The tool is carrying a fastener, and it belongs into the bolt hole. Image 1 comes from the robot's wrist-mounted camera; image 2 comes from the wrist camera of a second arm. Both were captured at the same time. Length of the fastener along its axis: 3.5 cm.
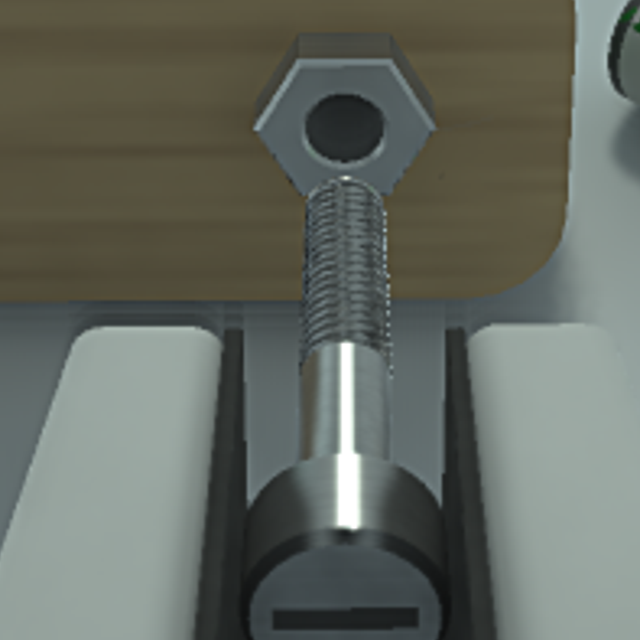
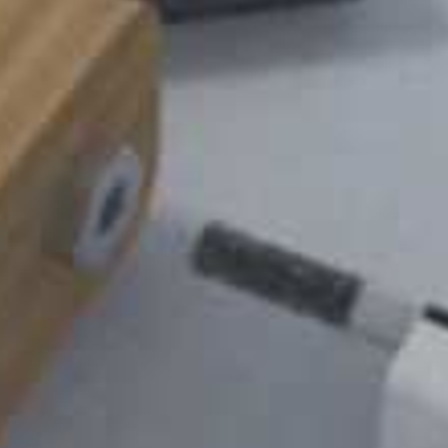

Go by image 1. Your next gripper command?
It's lined up and straight, so push it straight in.
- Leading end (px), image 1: (344, 208)
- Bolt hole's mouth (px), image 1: (344, 131)
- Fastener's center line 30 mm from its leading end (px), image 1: (345, 536)
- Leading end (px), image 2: (200, 244)
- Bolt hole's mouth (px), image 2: (112, 210)
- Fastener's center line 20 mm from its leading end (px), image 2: (383, 315)
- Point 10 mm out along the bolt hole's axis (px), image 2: (201, 244)
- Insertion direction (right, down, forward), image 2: [-0.91, -0.32, 0.28]
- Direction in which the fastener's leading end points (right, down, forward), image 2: [-0.91, -0.32, 0.28]
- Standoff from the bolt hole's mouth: 10 mm
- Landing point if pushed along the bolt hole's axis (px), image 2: (112, 211)
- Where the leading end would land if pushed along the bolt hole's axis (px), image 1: (344, 132)
